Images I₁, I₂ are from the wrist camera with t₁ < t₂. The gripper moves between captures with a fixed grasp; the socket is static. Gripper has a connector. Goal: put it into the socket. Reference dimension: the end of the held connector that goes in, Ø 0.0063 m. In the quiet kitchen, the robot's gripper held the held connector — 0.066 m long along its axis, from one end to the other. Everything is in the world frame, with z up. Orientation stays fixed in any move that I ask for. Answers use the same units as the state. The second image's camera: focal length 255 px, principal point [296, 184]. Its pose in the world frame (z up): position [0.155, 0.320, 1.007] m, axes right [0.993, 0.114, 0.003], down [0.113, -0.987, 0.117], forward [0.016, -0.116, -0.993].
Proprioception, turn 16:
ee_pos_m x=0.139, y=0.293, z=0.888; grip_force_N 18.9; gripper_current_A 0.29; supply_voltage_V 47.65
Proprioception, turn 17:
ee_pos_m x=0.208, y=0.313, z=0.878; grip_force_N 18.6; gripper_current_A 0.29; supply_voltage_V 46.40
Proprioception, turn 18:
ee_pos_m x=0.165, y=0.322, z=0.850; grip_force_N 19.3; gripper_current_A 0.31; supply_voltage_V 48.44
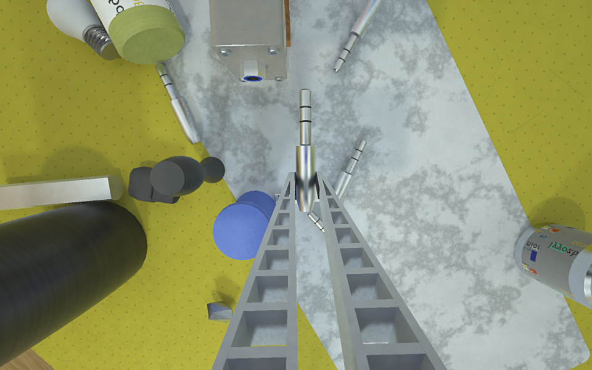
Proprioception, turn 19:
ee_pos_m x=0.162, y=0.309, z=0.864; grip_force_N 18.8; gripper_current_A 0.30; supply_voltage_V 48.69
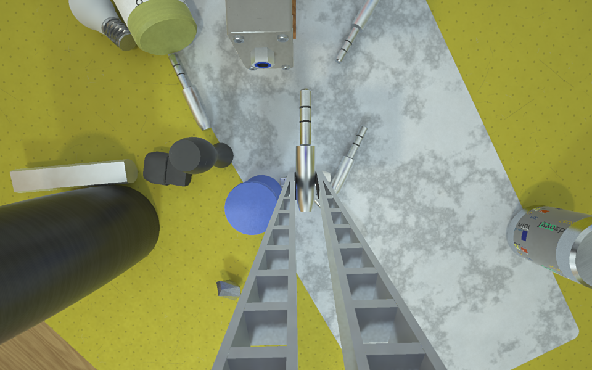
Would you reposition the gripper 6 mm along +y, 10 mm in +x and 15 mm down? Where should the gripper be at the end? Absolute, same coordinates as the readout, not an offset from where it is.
x=0.172, y=0.315, z=0.849
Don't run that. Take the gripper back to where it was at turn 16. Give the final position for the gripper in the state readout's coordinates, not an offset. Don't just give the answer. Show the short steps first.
Now at x=0.162, y=0.309, z=0.864
Move by x=-0.023, y=-0.016, z=0.024
x: 0.162 - 0.023 = 0.139
y: 0.309 - 0.016 = 0.293
z: 0.864 + 0.024 = 0.888
Answer: x=0.139, y=0.293, z=0.888
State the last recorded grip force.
18.8 N
